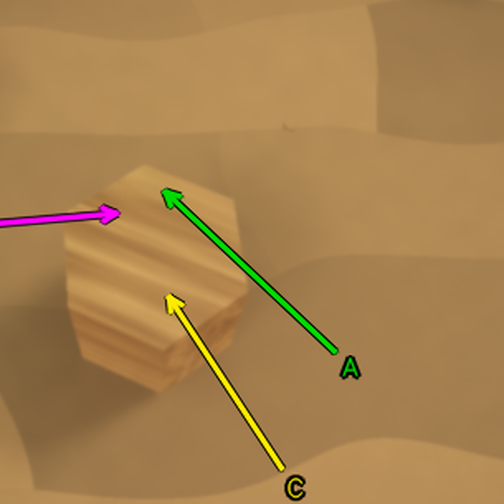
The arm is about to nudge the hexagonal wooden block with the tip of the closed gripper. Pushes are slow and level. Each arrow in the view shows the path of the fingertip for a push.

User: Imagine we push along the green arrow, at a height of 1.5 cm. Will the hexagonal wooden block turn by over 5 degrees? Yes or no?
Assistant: Yes
